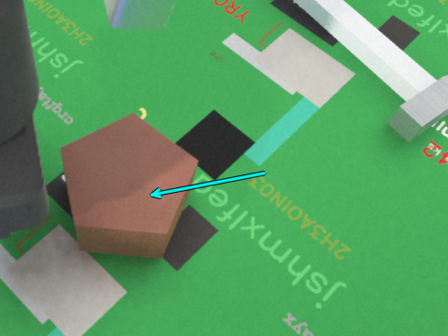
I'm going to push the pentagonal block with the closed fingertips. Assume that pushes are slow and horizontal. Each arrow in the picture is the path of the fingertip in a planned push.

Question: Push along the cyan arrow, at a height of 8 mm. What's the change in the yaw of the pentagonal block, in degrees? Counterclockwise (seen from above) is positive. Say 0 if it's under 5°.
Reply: 0
